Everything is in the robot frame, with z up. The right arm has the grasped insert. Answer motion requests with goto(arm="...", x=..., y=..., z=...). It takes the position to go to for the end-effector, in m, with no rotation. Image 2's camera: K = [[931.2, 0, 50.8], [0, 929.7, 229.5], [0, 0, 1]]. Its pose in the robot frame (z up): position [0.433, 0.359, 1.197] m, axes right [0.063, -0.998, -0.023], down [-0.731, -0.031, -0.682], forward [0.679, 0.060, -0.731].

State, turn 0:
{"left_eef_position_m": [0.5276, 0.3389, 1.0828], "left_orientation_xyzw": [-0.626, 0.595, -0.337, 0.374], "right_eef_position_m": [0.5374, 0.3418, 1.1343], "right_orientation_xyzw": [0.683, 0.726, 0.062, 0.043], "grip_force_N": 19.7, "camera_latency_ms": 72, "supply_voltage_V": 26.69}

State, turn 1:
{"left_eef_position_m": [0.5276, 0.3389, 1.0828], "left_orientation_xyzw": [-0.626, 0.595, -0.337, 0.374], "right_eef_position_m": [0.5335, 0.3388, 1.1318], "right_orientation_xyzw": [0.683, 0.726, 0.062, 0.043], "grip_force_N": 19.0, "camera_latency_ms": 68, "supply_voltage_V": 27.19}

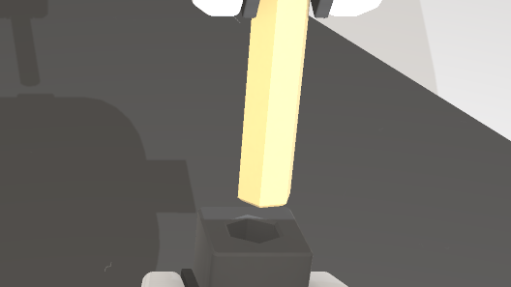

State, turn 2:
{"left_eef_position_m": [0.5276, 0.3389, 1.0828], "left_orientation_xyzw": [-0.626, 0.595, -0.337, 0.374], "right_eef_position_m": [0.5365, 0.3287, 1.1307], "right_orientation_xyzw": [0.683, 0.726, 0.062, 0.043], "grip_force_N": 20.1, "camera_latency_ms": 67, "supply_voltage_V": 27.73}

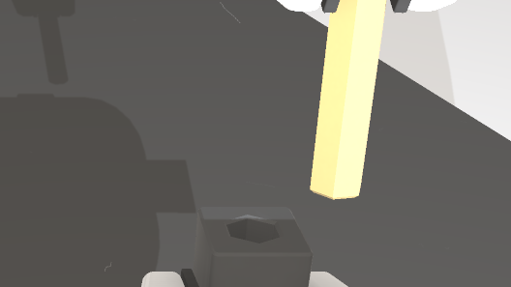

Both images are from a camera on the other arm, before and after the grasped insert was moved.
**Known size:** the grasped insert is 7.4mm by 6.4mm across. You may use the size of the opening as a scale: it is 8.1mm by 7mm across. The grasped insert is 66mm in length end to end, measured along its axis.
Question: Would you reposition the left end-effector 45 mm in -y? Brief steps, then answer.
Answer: Now at [0.5276, 0.3389, 1.0828]
Move by [0.0000, -0.0450, 0.0000]
x: 0.5276 + 0.0000 = 0.5276
y: 0.3389 - 0.0450 = 0.2939
z: 1.0828 + 0.0000 = 1.0828
=> goto(arm="left", x=0.5276, y=0.2939, z=1.0828)

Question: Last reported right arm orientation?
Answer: [0.683, 0.726, 0.062, 0.043]
